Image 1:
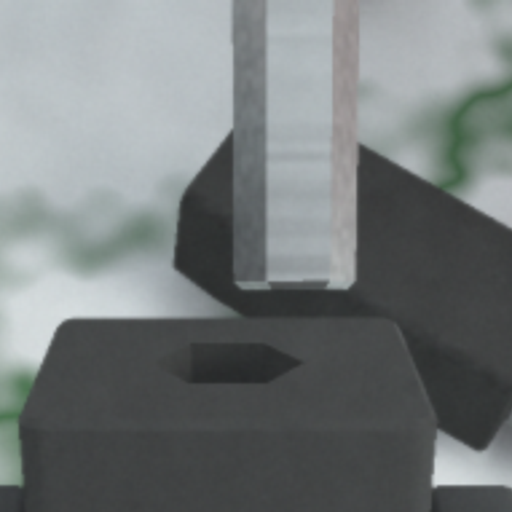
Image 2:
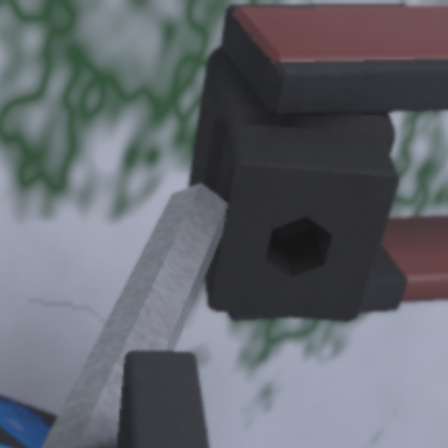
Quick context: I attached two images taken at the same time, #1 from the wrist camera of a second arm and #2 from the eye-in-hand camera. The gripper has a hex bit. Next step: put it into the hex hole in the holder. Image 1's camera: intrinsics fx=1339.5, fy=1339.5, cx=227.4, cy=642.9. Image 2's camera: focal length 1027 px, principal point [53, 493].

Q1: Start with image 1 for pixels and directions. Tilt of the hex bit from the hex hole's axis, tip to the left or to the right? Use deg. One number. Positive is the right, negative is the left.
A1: 1
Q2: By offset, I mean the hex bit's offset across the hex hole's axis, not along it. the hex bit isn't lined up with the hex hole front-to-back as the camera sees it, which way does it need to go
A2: forward, toward the camera
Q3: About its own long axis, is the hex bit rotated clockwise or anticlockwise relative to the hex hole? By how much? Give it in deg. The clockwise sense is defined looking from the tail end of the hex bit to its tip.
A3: 1 degree anticlockwise
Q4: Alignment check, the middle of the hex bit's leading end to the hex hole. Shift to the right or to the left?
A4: left
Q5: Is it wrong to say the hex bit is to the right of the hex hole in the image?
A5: No
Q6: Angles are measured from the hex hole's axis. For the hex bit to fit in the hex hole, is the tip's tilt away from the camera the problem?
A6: No
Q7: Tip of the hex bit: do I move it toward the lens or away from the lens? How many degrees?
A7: Away from the lens, 14°
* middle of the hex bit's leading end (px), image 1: [294, 289]
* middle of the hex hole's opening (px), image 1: [227, 362]
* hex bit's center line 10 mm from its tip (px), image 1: [295, 116]
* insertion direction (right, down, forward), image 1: [0.00, 0.88, 0.48]
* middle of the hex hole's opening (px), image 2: [298, 247]
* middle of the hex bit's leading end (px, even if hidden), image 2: [198, 211]
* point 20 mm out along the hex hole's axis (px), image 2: [318, 345]
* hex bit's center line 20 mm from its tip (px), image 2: [156, 301]
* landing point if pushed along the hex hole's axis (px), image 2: [198, 207]
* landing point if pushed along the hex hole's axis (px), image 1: [294, 302]
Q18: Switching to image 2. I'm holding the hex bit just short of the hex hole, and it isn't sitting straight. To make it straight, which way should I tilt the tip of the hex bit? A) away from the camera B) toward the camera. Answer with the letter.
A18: B
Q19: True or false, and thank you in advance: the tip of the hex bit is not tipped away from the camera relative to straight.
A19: False
